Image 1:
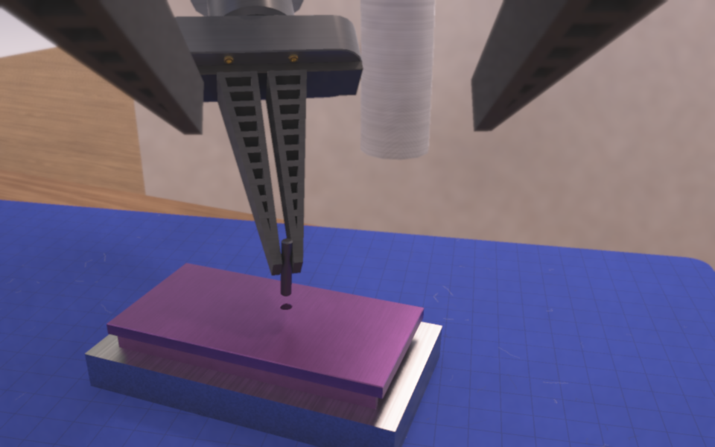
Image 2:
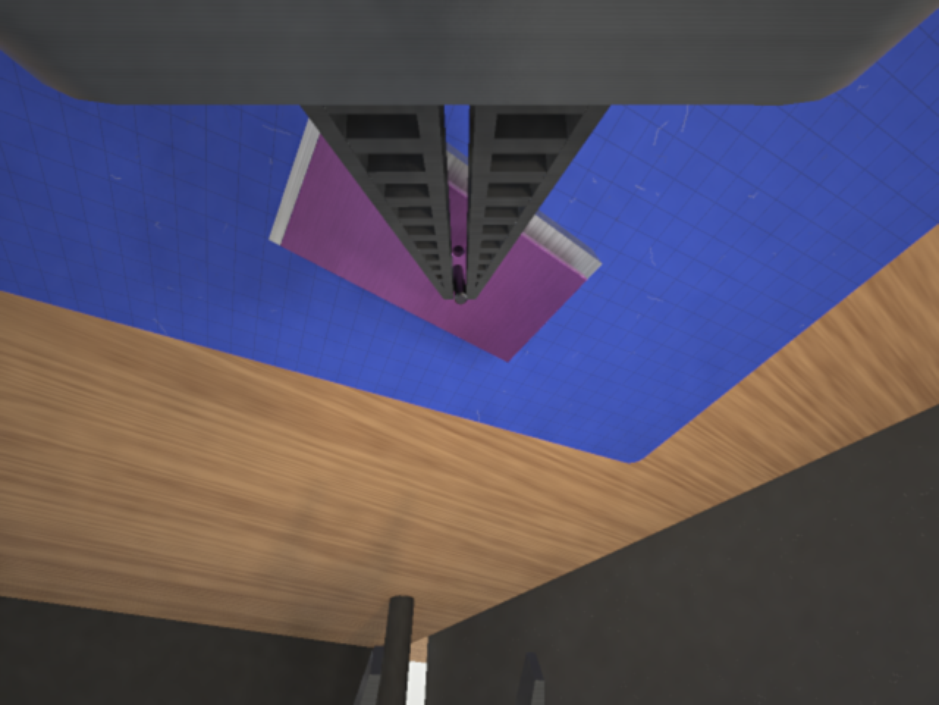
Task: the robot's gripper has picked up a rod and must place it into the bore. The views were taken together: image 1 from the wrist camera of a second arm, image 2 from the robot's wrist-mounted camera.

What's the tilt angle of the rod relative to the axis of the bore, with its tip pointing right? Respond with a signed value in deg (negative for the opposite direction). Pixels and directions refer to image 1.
-3
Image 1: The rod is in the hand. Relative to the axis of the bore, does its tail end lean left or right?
Right
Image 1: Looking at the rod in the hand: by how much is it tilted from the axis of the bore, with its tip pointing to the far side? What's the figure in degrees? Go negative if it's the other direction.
-1
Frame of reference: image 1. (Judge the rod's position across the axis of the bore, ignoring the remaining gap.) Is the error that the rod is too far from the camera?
No
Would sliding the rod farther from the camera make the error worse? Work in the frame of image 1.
No
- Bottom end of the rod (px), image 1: (285, 294)
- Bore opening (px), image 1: (286, 306)
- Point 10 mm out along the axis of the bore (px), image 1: (285, 289)
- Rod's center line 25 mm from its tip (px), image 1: (286, 247)
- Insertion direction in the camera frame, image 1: [-0.01, 0.91, 0.41]
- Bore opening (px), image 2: (458, 251)
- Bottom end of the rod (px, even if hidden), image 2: (457, 269)
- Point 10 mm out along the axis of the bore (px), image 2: (458, 260)
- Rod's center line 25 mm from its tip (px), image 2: (460, 295)
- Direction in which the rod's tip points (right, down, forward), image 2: [-0.08, -0.62, 0.78]
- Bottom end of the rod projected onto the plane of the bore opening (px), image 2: (457, 260)
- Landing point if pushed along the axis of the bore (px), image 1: (286, 311)
